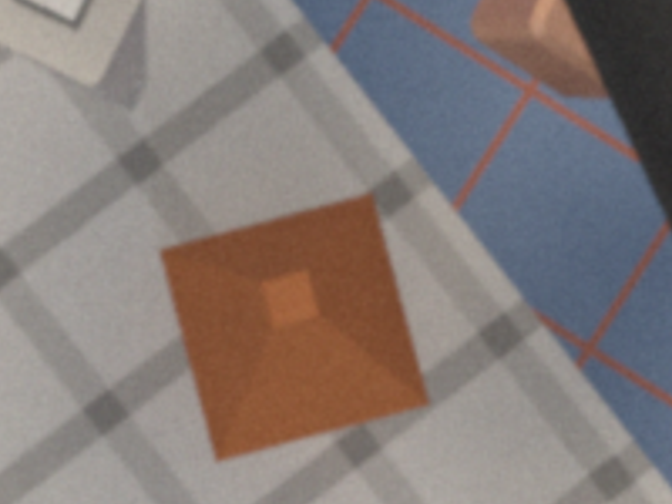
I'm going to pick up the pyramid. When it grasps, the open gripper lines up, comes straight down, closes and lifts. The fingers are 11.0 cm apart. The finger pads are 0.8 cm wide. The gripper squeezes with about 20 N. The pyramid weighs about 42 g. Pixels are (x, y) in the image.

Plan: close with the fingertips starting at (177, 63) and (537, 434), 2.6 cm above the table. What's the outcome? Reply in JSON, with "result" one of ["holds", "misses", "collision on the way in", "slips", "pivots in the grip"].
{"result": "slips"}
